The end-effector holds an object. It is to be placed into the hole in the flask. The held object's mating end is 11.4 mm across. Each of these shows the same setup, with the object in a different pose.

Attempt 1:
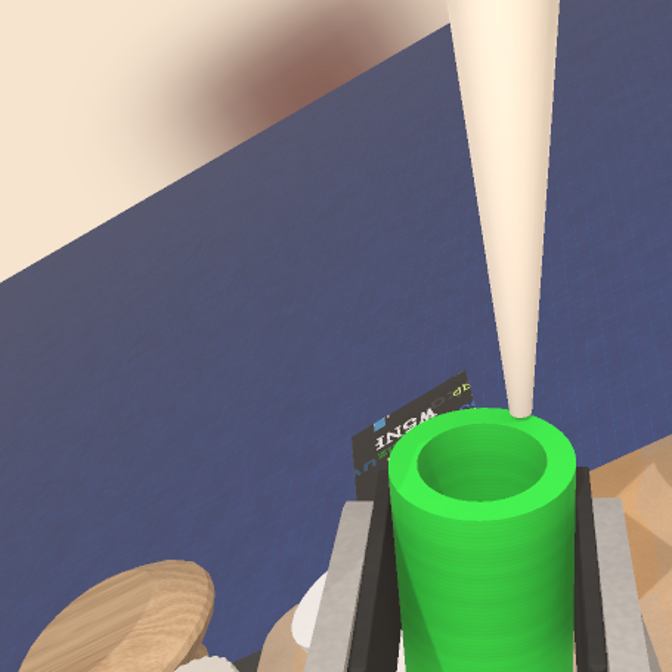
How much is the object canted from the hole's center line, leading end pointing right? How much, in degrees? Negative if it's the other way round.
1
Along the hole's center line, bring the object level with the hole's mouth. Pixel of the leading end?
(520, 415)
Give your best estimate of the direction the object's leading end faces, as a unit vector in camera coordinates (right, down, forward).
[0.04, 0.85, 0.52]
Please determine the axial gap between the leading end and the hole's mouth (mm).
0.5

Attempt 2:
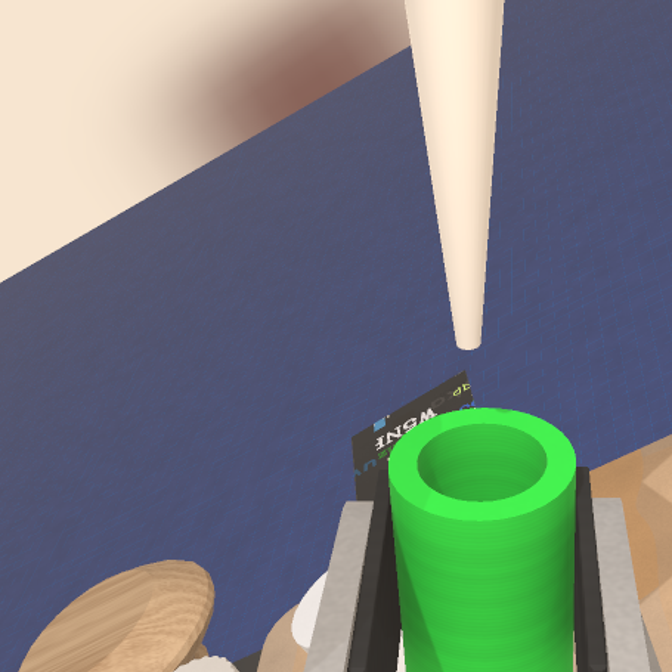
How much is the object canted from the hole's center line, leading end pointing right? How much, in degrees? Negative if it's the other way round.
0
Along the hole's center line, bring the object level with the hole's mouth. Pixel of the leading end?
(472, 445)
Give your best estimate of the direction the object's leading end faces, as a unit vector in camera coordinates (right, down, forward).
[0.02, 0.83, 0.55]
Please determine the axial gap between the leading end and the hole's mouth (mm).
12.0

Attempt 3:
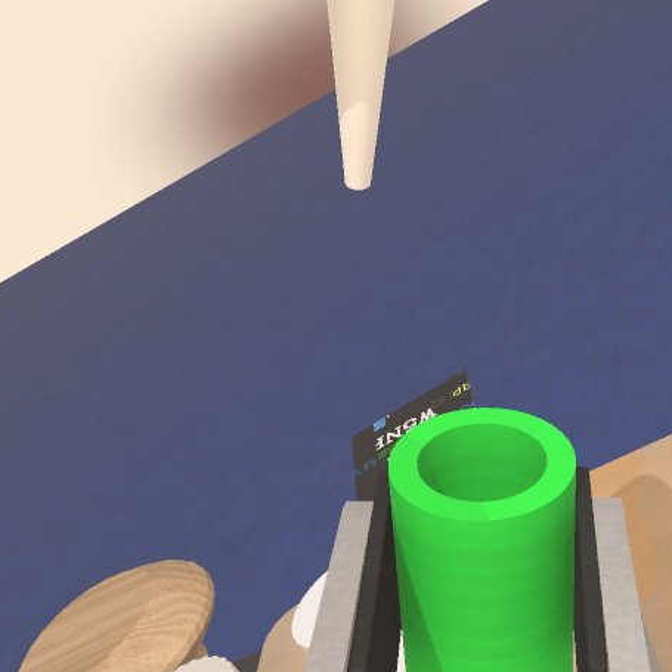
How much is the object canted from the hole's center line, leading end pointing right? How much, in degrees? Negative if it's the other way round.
-5
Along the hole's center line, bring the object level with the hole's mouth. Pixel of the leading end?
(380, 428)
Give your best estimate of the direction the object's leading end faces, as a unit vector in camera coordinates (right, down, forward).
[-0.09, 0.73, 0.68]
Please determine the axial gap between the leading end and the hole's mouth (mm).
27.2

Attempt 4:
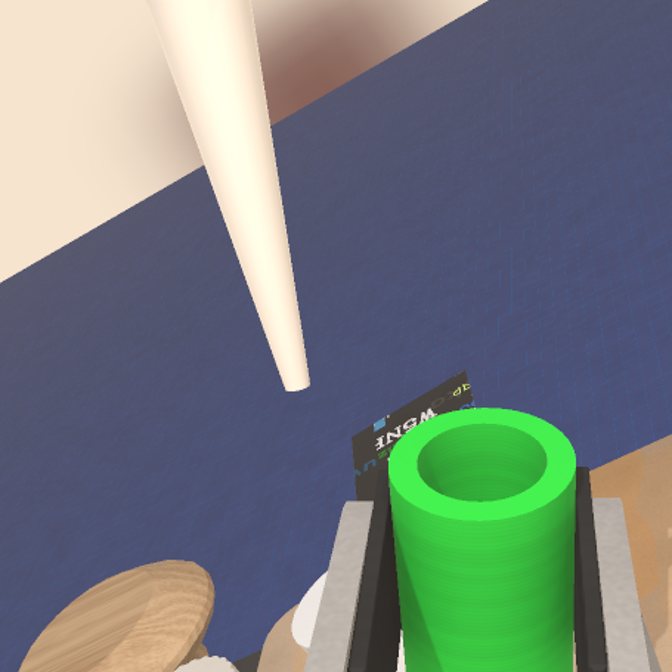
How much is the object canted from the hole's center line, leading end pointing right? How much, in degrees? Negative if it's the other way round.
8
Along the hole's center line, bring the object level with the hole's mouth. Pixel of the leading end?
(309, 478)
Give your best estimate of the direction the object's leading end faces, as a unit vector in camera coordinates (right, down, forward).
[0.18, 0.93, 0.32]
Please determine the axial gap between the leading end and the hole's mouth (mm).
10.6

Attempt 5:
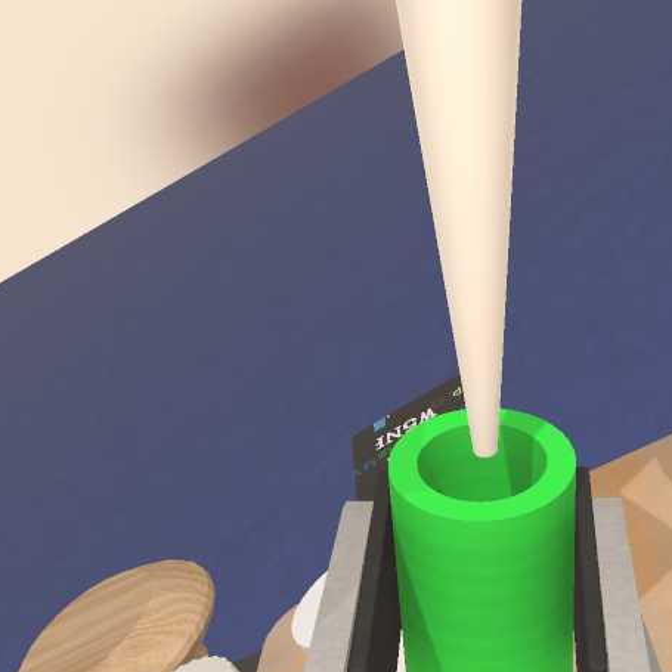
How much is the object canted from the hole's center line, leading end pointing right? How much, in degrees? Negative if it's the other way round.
1
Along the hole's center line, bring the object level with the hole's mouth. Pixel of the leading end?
(486, 474)
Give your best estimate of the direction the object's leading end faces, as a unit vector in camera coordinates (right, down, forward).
[0.04, 0.85, 0.52]
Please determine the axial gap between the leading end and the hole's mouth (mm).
2.9

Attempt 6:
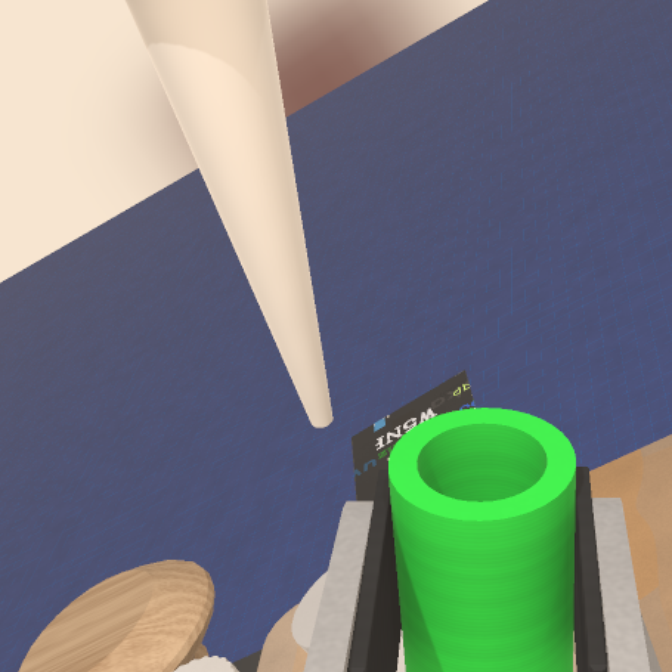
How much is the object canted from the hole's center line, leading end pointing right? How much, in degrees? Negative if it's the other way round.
6
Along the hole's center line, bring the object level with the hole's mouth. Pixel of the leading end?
(322, 422)
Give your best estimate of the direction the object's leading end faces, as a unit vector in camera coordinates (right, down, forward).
[0.11, 0.73, 0.68]
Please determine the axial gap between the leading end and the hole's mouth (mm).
0.4
